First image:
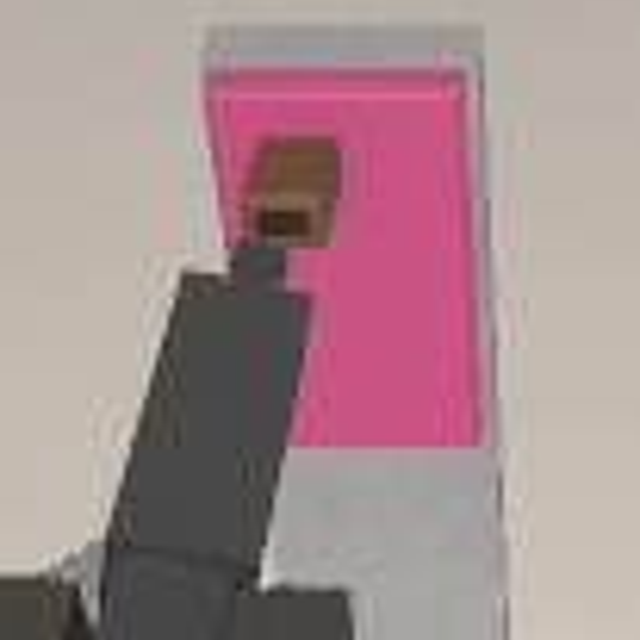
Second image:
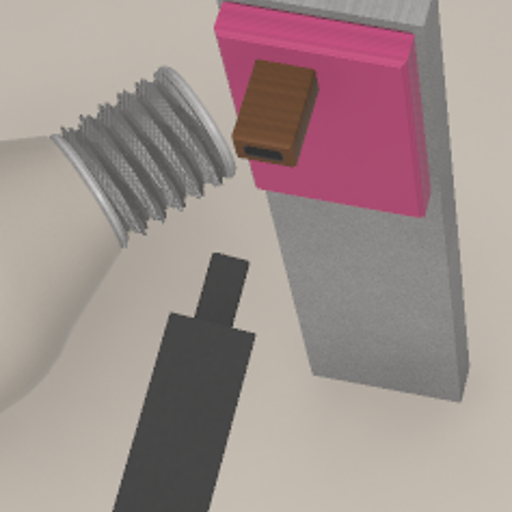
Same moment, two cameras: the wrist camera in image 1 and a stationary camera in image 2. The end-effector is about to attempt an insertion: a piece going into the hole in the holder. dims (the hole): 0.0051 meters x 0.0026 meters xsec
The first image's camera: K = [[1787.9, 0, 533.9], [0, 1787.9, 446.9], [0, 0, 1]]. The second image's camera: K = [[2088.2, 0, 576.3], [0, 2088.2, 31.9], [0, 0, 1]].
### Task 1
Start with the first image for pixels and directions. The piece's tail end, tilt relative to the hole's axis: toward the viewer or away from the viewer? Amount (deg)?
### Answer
Away, 6.1°

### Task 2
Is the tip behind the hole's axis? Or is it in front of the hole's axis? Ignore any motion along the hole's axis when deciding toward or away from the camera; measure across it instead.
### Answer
In front

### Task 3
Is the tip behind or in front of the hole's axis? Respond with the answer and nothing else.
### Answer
In front

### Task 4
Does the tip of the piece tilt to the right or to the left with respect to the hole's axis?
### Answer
Left

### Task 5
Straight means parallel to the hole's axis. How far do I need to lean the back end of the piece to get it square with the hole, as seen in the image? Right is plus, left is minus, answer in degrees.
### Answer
-2.2°

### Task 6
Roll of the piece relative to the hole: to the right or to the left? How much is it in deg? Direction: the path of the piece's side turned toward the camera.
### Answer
Hard to tell from this view: probably between 4.0° left and 28.0° right. A closer look or another angle would help.
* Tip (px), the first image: (261, 253)
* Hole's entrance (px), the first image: (282, 224)
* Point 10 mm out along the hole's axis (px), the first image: (265, 280)
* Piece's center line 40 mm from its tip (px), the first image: (173, 607)
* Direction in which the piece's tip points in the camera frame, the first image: [0.05, -0.70, 0.71]
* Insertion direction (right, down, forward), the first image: [0.05, -0.62, 0.78]
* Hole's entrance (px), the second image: (263, 153)
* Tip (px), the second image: (230, 258)
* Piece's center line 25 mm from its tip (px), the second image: (176, 453)
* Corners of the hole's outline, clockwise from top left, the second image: (244, 145), (280, 152), (282, 161), (246, 154)
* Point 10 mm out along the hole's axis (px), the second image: (243, 219)
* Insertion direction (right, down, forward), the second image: [0.19, -0.84, 0.51]
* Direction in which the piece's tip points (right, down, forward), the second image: [0.19, -0.89, 0.41]
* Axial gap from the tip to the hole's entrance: 19.7 mm
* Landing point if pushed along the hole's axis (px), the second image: (272, 123)
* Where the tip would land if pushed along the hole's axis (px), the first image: (295, 143)
